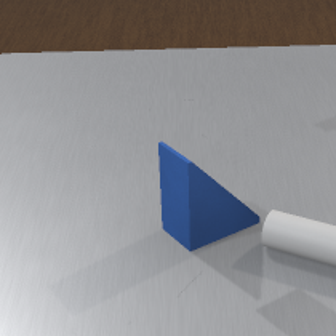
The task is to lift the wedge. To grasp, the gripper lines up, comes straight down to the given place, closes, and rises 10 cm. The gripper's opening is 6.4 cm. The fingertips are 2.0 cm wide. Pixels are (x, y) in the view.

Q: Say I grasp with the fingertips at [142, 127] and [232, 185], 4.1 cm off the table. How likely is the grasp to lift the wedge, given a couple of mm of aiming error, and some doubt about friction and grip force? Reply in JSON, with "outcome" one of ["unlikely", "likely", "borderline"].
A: {"outcome": "borderline"}
